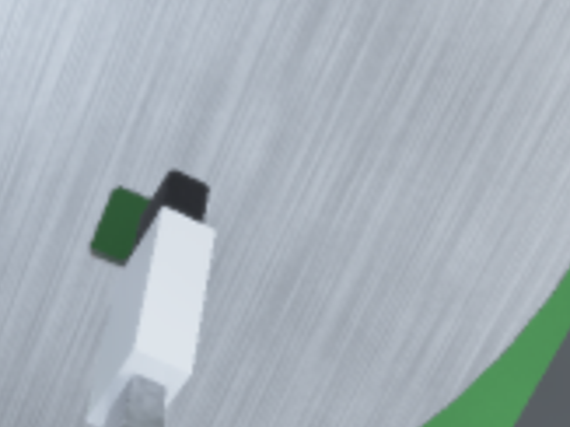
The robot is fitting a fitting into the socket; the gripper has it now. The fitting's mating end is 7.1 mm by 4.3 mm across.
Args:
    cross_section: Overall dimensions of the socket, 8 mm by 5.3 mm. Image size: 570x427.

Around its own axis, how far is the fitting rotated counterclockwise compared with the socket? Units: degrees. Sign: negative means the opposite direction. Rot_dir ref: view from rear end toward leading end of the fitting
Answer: -2
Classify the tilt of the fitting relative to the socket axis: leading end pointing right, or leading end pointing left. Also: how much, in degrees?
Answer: Right, 12 degrees
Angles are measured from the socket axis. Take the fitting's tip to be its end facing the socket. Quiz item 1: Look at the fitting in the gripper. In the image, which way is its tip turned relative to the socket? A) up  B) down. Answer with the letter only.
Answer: A
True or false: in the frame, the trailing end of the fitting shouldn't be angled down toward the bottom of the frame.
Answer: True
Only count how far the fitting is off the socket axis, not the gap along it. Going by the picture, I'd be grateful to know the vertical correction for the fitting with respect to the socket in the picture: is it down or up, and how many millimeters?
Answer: Down, 7 mm
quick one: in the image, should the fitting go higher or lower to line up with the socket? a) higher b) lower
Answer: b
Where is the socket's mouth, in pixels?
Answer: (122, 228)
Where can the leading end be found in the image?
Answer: (174, 201)
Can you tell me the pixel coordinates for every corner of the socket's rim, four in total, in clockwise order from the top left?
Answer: (115, 185), (158, 203), (130, 270), (87, 253)
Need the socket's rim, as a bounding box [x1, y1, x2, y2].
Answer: [87, 185, 158, 270]
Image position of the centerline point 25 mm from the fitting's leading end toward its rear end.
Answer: (137, 391)
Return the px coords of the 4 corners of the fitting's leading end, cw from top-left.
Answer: (170, 165), (211, 184), (178, 236), (138, 218)
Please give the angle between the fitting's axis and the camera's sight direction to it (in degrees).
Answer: 39 degrees
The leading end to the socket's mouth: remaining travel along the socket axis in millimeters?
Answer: Unclear from nearly end-on: about 8 to 25 mm. A look from the side would help.
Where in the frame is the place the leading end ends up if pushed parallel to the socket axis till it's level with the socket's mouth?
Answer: (149, 164)
